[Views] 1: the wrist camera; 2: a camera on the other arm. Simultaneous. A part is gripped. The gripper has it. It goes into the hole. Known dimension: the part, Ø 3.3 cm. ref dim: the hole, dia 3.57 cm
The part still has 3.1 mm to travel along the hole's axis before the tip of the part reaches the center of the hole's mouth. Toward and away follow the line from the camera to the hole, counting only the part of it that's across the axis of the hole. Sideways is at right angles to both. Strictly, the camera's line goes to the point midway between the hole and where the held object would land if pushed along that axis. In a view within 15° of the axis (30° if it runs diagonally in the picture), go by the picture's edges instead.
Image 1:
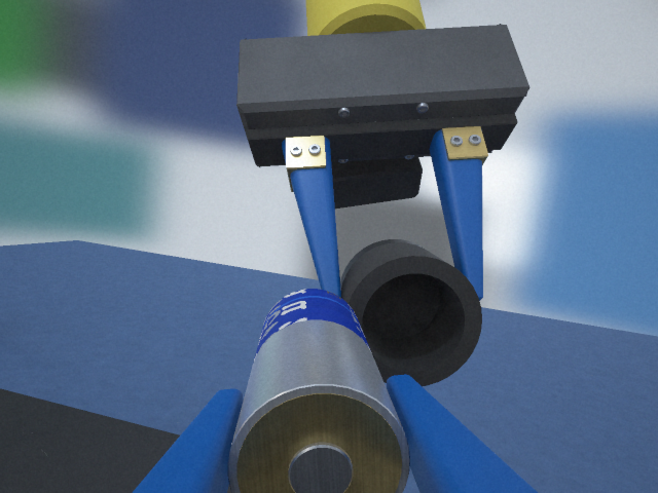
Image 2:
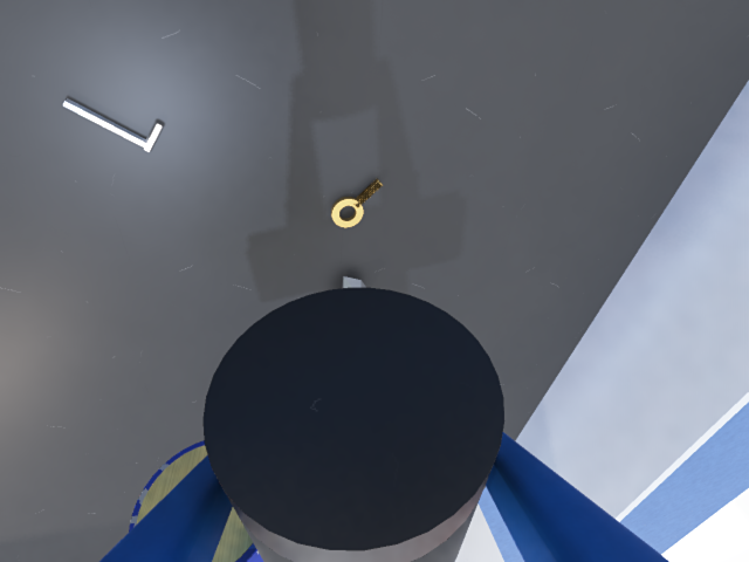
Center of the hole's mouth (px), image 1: (413, 323)
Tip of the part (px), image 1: (311, 335)
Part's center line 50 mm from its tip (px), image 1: (317, 430)
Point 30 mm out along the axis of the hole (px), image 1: (440, 364)
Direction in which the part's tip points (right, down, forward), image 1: [-0.07, -0.17, 0.98]
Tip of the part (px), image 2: (205, 504)
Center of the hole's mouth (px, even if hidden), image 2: (360, 488)
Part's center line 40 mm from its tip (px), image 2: (249, 558)
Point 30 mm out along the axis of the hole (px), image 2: (363, 535)
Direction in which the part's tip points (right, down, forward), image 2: [-0.06, -0.73, -0.68]
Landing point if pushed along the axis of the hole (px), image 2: (201, 498)
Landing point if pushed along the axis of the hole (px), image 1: (311, 332)
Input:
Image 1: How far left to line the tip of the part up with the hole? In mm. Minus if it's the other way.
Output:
-34.6
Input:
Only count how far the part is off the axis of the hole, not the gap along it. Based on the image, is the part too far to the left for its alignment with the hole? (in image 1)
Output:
Yes
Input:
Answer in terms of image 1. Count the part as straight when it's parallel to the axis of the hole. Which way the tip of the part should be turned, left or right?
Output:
It should be turned to the right.
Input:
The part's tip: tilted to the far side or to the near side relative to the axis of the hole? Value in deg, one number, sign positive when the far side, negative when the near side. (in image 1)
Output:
-1.1
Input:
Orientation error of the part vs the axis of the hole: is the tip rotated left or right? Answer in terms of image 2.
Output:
Left
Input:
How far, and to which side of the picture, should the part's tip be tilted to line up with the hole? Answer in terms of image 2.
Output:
2.9° to the right
